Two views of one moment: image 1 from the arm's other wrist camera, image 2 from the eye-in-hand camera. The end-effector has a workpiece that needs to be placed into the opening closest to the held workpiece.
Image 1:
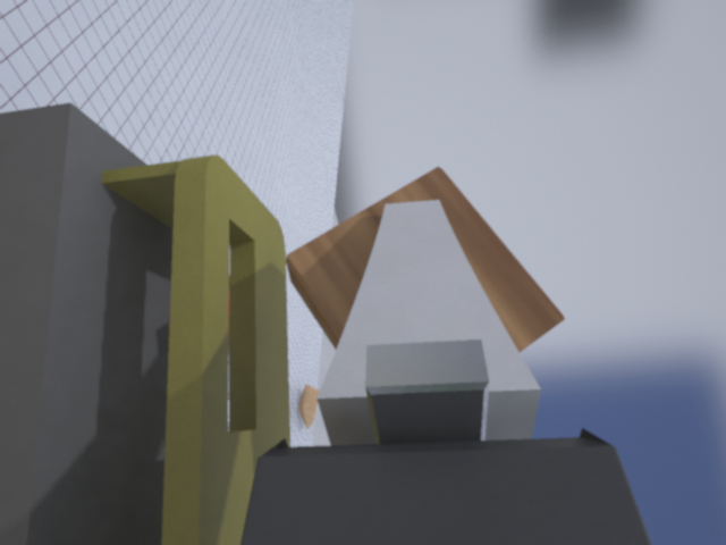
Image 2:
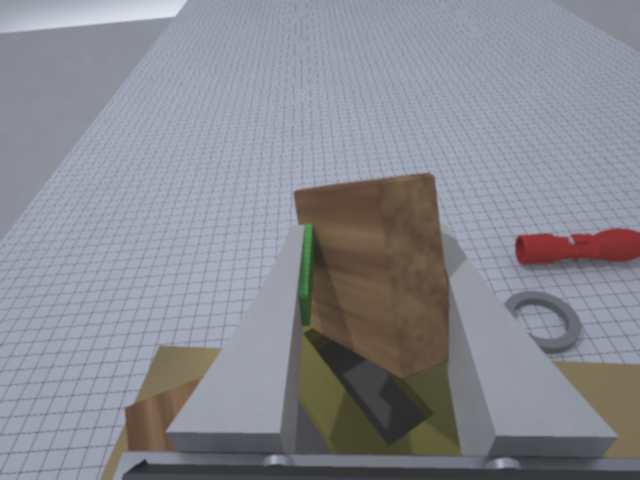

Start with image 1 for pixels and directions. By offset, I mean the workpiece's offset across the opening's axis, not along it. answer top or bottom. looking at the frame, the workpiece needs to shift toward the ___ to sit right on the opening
top
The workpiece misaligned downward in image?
Yes
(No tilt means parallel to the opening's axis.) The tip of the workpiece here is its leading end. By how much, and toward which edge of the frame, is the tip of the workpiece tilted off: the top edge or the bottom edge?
27.6° toward the bottom edge
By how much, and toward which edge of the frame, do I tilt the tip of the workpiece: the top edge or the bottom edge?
27.6° toward the top edge
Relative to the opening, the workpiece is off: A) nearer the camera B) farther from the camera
A
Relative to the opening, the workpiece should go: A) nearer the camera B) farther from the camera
B
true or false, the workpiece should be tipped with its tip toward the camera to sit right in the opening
false
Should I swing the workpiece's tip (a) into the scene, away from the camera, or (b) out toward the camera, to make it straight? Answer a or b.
a
